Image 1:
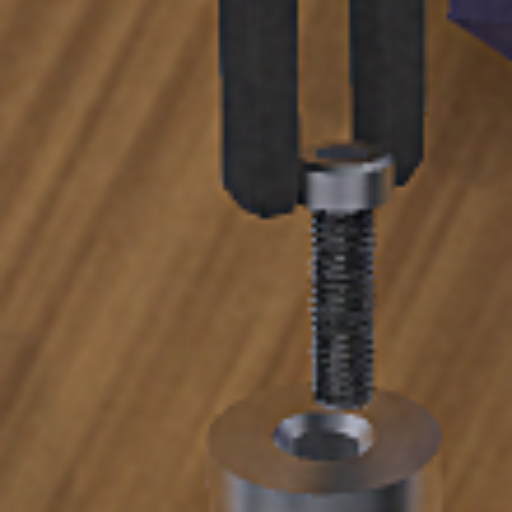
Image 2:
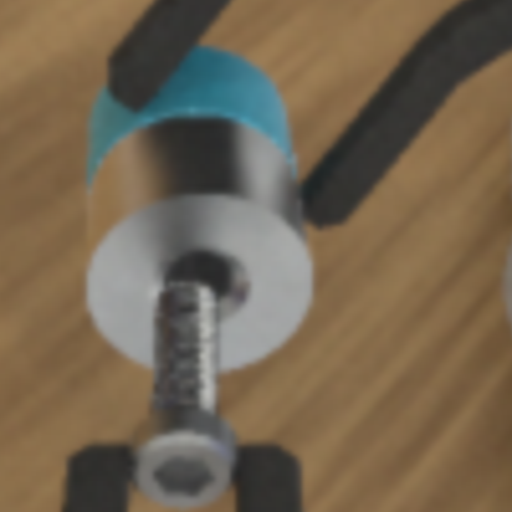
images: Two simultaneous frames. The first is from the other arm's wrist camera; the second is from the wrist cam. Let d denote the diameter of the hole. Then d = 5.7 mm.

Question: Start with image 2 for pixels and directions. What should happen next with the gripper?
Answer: Tilt the gripped item's rear end 3° right and 3° towards the camera, pivoting on its tip. Shift the gripped item 1.2 mm right and 0.8 mm away from the camera. Then push it straight in.
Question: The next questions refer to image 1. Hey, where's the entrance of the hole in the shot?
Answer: [324, 435]
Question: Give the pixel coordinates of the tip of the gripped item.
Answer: [342, 398]
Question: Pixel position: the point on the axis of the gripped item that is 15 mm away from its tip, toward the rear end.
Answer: [342, 217]
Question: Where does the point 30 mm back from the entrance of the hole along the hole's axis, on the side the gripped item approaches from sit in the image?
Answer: [322, 73]
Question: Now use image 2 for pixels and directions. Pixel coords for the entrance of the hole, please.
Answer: [200, 287]
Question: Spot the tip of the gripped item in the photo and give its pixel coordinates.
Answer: [186, 302]
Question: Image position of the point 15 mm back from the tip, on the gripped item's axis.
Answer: [184, 429]
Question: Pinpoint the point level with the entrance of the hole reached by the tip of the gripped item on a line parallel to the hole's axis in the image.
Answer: [184, 280]
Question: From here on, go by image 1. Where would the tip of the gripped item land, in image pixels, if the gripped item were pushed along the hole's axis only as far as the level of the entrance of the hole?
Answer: [342, 434]
